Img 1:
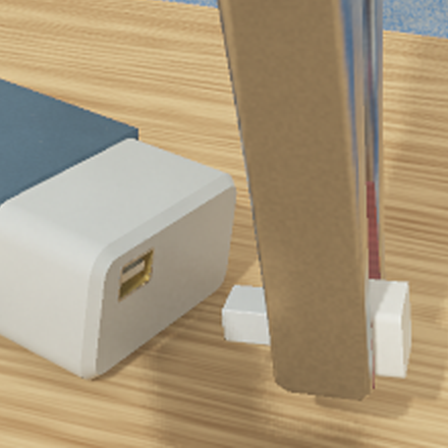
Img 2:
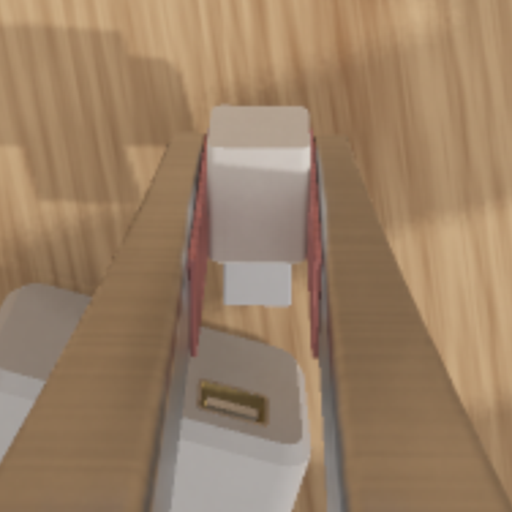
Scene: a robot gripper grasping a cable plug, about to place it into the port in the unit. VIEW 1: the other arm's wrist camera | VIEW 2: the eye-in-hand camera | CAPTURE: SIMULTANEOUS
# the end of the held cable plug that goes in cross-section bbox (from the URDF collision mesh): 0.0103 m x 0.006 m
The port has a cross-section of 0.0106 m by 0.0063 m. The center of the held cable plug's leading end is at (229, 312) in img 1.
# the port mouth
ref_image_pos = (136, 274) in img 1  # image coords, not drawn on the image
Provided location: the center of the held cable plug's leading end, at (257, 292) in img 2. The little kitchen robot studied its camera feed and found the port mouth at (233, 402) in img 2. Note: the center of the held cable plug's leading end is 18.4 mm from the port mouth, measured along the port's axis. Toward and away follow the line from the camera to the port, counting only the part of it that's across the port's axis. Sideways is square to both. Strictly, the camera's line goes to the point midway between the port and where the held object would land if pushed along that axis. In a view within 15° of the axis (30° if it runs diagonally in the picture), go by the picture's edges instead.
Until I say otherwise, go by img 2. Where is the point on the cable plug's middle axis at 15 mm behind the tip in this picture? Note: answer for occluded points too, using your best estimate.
(258, 211)

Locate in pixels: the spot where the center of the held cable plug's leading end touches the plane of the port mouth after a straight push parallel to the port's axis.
(223, 397)

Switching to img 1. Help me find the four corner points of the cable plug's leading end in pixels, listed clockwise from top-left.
(233, 284), (236, 314), (224, 341), (221, 309)

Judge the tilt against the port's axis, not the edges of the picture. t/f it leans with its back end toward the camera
false

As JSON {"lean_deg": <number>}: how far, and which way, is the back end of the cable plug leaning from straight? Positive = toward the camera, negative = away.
{"lean_deg": -8}

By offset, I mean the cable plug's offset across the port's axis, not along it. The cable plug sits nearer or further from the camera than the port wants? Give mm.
Further, 1.7 mm.

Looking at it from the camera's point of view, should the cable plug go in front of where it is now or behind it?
front

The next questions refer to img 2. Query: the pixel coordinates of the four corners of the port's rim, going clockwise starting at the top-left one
(202, 380), (265, 397), (266, 424), (200, 407)

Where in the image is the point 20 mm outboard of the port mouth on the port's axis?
(271, 287)

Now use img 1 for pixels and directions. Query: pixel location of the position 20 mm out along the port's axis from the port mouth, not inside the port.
(232, 317)

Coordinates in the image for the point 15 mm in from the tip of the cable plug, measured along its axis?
(316, 320)

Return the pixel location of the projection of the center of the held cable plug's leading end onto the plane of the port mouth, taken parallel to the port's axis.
(140, 272)

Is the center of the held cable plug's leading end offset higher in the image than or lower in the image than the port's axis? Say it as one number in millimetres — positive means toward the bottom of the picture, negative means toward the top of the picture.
-0.6

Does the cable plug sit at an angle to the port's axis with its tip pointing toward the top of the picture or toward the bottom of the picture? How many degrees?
down, 19 degrees

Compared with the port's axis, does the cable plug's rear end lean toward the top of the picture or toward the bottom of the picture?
up

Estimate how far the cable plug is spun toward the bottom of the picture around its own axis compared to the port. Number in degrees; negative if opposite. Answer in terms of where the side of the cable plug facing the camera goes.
0
